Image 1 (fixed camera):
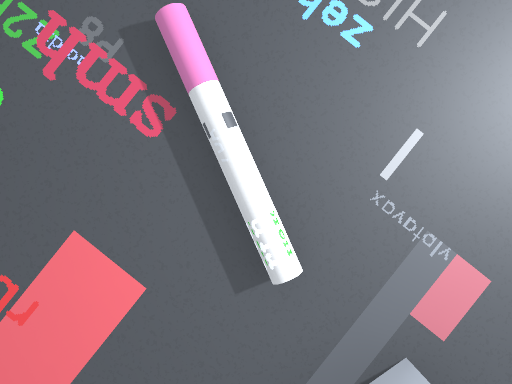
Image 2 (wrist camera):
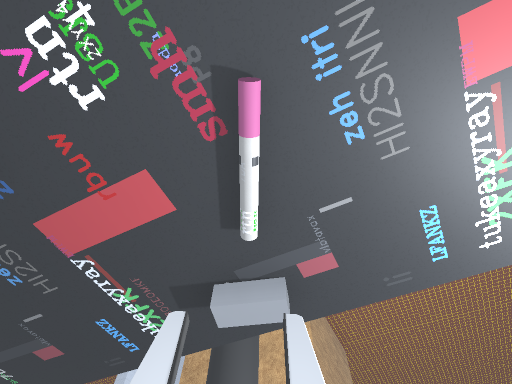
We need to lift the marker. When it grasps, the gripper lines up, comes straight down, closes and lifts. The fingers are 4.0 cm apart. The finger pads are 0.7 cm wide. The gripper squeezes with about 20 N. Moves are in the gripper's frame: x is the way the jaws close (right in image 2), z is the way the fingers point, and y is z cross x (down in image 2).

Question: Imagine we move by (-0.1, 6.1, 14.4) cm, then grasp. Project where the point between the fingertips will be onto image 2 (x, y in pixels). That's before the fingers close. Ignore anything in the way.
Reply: (248, 223)

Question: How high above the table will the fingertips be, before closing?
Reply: 0.4 cm

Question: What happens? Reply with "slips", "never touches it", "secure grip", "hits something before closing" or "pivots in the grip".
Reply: secure grip

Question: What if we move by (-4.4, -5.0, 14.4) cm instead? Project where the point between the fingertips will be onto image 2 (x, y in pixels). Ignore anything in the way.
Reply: (190, 103)

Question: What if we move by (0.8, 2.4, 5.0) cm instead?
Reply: (256, 270)

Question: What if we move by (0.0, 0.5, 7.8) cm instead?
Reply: (245, 216)
